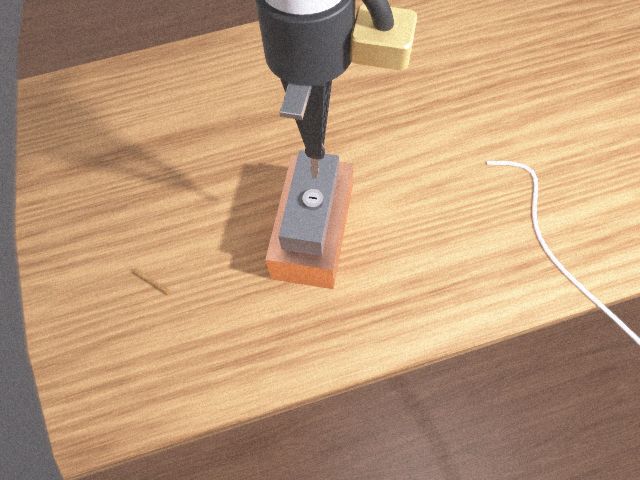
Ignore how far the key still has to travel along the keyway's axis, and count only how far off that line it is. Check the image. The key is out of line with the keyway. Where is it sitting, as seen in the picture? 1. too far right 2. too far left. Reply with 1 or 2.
1
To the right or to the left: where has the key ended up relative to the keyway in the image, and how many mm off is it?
To the right, 2 mm
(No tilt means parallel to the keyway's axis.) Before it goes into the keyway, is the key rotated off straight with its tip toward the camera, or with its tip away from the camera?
It's rotated with its tip toward the camera.
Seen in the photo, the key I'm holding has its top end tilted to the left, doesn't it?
No
